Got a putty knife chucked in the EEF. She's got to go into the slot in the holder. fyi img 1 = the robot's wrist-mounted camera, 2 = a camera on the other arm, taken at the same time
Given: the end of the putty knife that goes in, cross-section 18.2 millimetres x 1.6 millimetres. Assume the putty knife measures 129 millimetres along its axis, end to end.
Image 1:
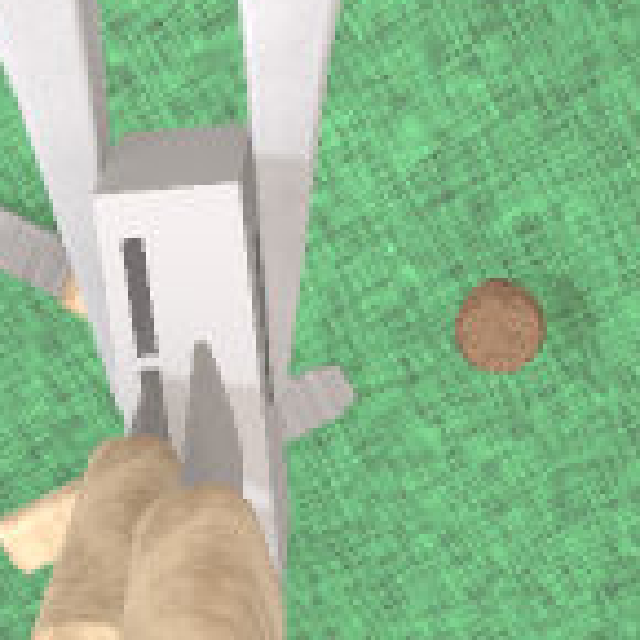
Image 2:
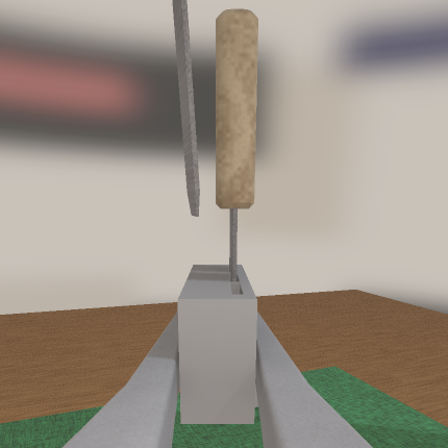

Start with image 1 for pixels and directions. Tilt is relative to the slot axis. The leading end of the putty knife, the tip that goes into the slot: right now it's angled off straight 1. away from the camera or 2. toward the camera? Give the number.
1
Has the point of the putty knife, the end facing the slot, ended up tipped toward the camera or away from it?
Away from it
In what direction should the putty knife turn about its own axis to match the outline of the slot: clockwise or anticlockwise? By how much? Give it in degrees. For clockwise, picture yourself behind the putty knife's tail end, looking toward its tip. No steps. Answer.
12 degrees clockwise
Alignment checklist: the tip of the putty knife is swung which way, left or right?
left
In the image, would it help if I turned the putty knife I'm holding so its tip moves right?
Yes
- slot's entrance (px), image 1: (139, 298)
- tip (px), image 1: (219, 380)
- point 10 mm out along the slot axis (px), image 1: (133, 318)
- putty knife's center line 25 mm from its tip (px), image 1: (216, 436)
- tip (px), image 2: (194, 215)
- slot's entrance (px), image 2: (236, 288)
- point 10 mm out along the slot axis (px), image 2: (236, 259)
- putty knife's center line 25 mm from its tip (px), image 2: (189, 137)
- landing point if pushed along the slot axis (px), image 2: (195, 285)
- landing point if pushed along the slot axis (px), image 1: (229, 326)
